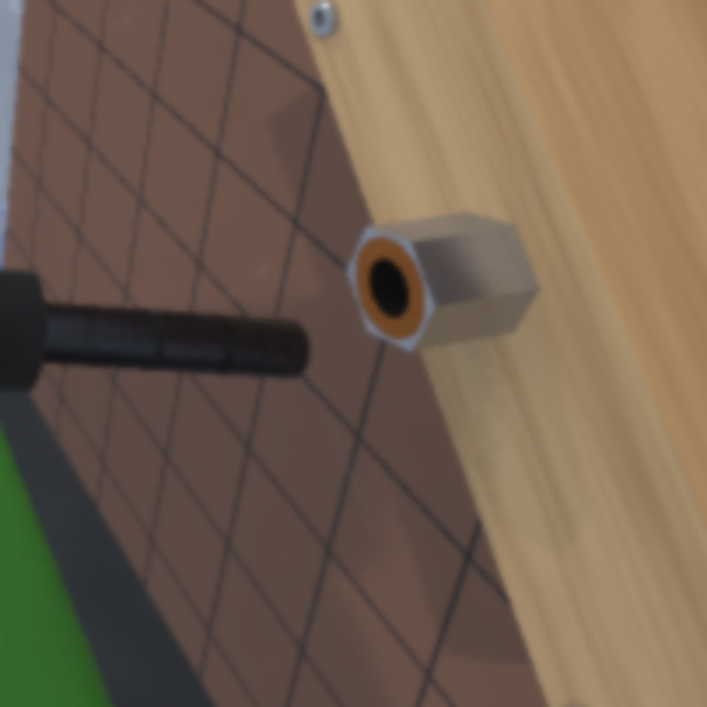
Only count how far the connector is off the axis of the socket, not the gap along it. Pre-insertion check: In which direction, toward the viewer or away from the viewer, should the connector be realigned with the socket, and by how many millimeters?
Away from the viewer, 1 mm
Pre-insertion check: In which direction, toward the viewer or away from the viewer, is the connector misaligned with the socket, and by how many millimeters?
Toward the viewer, 1 mm
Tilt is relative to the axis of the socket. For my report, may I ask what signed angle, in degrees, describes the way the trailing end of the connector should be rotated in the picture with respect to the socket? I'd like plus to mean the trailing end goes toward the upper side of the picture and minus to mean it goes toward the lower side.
-13°
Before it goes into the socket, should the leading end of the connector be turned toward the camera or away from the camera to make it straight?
away
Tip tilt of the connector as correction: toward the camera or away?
As correction, the tip should be tilted 3° away from the camera.
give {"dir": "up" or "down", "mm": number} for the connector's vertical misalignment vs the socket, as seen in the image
{"dir": "down", "mm": 5}
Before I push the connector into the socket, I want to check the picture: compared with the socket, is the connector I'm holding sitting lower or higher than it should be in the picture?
lower
